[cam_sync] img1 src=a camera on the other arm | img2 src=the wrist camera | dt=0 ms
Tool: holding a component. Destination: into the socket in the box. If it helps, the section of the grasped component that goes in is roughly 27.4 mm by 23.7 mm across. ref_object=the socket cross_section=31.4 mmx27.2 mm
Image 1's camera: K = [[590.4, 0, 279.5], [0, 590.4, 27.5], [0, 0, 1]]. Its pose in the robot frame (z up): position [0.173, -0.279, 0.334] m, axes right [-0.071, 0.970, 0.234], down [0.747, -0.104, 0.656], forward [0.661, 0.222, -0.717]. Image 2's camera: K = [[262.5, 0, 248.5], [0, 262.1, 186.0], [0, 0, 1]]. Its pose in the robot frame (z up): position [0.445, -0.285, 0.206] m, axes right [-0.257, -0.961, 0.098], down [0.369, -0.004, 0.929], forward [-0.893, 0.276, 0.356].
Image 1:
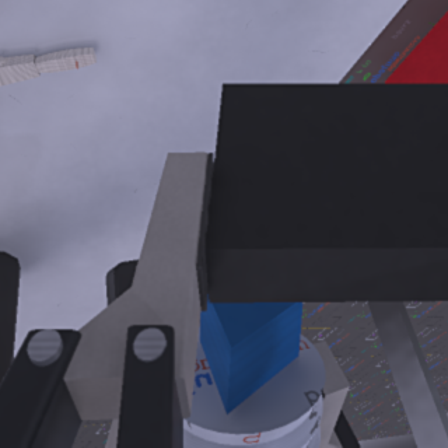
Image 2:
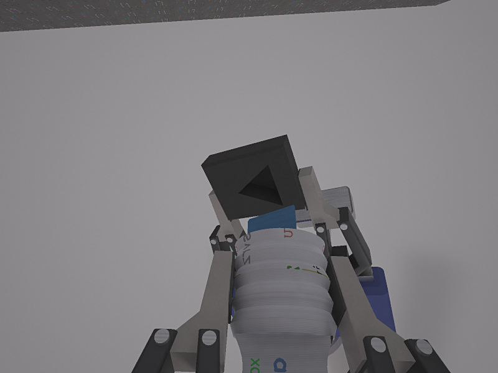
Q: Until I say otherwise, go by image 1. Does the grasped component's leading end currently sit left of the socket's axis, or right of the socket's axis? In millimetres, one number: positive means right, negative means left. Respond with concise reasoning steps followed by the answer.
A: Leading end at [245, 308], socket at [315, 215]
Gap along the axis ≈ 33.7 mm
Pushed straight in, it lands at [243, 218]
Its miss has a component of 71.8 px left
Scale that way ≈ 4.5 px/mm
Offset = 71.8 / 4.5 = 16.0 mm
Answer: -16.0
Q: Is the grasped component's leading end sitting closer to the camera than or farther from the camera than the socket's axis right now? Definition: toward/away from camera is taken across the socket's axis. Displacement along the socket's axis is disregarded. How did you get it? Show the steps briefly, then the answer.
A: Image 1: leading end at [245, 308], socket at [315, 215]
Image 2: leading end at [278, 218], socket at [262, 188]
Let g be the gap along the axis, d the offset away from image 1's camera, and s the offset to the right in image 1
s ≈ -15.9 mm
In image 1 it looks 24.0 mm out along the axis: 0.65 g - 0.76 d - 0.07 s = 24.0
In image 2 it looks 13.1 mm across the axis (right is positive): -0.64 d - 0.77 s = 13.1
Solving: g = 33.6 mm, d = -1.3 mm
Answer: closer
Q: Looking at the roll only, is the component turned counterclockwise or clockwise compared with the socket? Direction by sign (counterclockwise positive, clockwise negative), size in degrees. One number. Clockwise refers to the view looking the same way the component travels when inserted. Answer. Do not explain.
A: -19
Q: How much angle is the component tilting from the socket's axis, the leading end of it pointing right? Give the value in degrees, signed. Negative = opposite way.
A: 2
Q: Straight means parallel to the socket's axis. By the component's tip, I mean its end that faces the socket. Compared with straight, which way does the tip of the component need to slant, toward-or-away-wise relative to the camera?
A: Toward the camera
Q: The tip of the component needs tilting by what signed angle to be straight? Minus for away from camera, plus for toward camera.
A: +24°
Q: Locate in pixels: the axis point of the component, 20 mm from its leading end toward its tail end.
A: [241, 381]
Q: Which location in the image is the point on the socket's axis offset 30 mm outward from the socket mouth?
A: [309, 297]
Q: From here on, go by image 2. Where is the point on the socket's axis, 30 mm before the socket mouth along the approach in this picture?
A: [251, 217]
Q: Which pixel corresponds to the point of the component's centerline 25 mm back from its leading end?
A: [279, 265]
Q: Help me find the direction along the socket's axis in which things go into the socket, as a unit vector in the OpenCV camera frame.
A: [0.25, -0.52, 0.81]
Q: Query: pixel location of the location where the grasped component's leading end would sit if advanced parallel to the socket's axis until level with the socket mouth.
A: [286, 184]
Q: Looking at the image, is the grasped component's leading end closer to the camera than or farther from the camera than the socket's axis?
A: closer
